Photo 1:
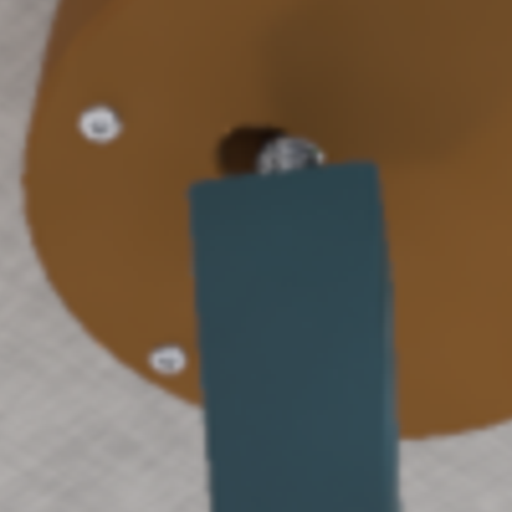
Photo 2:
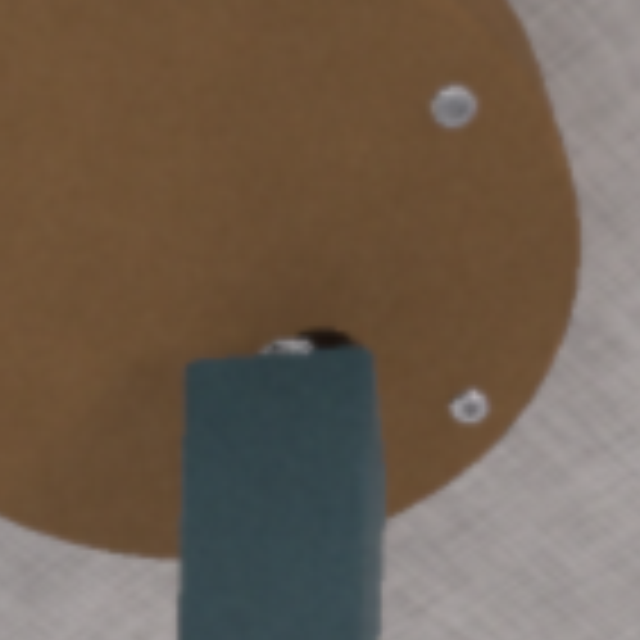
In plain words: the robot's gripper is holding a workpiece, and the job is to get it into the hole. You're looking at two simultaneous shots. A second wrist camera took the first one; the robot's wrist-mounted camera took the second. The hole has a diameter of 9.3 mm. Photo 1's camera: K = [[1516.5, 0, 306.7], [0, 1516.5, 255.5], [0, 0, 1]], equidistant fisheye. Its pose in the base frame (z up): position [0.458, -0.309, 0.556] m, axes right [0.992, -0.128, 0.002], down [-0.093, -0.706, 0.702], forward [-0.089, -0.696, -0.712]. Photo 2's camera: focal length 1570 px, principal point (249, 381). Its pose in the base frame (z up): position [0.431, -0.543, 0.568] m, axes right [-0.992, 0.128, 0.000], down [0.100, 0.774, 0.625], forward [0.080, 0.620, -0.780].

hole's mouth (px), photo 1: (257, 157)
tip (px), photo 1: (289, 160)
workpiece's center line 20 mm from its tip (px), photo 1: (296, 285)
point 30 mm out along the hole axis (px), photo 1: (250, 344)
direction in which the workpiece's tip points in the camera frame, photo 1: [-0.04, -0.73, 0.68]
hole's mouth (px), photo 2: (322, 362)
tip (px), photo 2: (290, 363)
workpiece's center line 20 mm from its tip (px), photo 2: (286, 469)
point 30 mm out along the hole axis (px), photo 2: (332, 537)
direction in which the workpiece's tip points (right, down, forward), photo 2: [0.04, -0.59, 0.80]
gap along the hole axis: 0.4 mm
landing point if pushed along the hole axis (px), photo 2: (290, 361)
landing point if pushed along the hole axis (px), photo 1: (289, 158)

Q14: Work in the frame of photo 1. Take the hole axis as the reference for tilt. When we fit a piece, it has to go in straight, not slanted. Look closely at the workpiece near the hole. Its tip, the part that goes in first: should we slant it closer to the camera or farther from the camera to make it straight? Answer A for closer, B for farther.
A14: B

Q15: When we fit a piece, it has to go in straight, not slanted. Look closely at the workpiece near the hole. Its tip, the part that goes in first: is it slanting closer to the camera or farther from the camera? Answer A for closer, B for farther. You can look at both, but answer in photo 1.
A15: A

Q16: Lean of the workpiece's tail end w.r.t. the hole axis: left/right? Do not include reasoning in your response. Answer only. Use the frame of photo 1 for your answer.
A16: right

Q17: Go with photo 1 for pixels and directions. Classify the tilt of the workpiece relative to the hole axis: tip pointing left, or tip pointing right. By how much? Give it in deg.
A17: 2.5 deg left

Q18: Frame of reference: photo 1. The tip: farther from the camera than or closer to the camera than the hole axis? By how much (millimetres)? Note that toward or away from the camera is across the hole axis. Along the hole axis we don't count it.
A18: 0.0 mm

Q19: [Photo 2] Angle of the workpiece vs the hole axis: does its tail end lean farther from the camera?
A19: no
